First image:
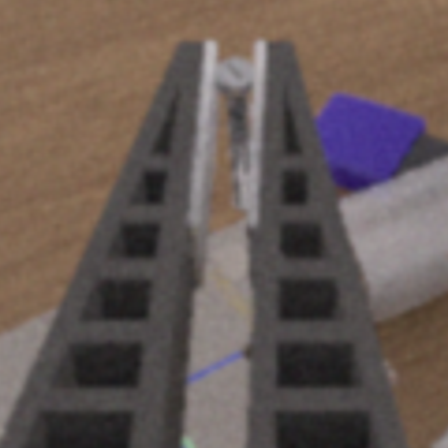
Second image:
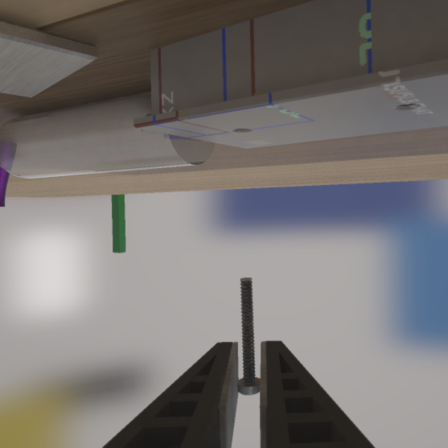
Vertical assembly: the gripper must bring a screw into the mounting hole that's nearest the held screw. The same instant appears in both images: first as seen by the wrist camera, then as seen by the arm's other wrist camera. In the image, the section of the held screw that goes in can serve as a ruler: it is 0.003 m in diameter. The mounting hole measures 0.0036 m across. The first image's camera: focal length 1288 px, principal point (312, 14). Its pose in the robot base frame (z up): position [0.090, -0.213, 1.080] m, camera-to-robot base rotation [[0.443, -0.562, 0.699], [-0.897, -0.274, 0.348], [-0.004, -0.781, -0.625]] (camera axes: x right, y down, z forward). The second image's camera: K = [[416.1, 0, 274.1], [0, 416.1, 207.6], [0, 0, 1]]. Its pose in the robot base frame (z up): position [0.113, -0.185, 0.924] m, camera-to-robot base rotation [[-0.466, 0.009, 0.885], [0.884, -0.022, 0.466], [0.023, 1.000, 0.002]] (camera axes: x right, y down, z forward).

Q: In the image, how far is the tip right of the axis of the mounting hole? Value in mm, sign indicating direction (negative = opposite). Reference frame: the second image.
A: 0.1
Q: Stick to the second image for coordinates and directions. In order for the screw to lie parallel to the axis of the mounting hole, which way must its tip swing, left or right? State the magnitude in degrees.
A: 0 degrees
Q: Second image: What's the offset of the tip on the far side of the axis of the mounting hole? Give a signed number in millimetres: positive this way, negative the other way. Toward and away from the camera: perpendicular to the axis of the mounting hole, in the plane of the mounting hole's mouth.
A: 0.0
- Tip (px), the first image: (243, 204)
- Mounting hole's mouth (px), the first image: (252, 349)
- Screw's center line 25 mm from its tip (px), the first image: (235, 76)
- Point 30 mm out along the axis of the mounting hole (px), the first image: (245, 224)
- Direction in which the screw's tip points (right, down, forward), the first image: [0.01, 0.78, 0.63]
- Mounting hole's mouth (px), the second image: (242, 130)
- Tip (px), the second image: (246, 278)
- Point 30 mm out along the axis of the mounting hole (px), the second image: (245, 259)
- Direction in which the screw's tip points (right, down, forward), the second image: [-0.03, -1.00, 0.00]
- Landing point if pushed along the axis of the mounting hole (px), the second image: (242, 130)
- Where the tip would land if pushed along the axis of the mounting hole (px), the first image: (251, 349)
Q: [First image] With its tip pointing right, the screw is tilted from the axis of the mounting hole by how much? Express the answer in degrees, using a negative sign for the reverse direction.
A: 0
